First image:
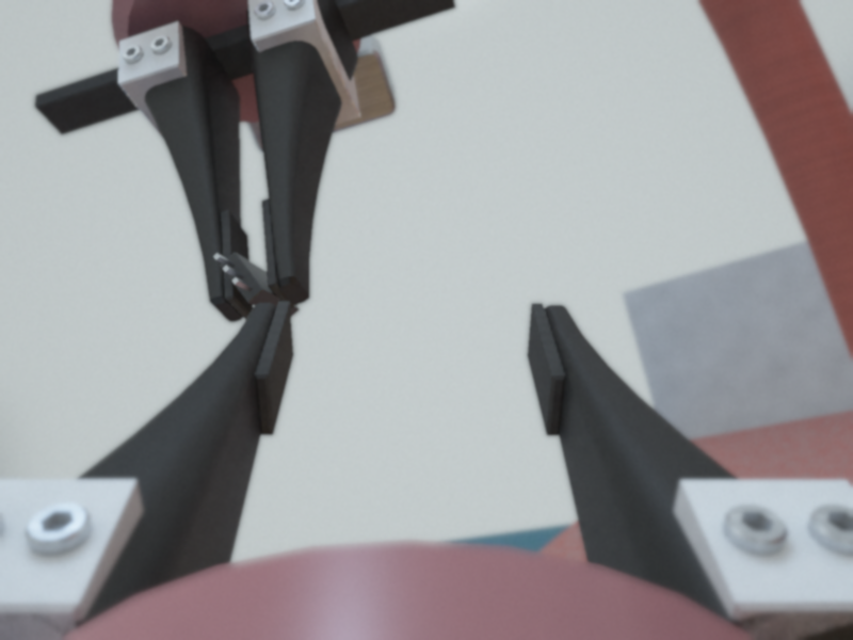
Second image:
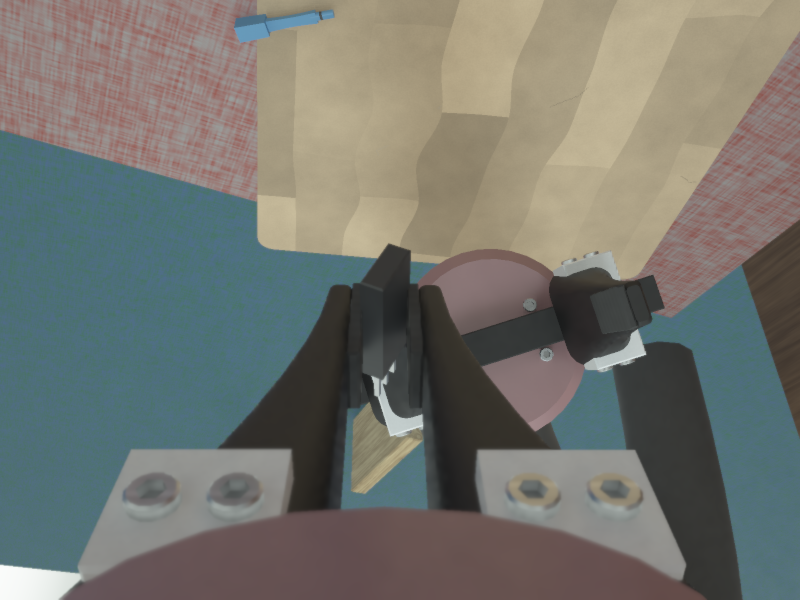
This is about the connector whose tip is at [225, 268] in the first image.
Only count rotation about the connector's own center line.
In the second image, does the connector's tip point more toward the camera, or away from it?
Away
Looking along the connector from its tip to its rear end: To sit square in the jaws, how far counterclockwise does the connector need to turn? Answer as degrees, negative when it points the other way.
-26
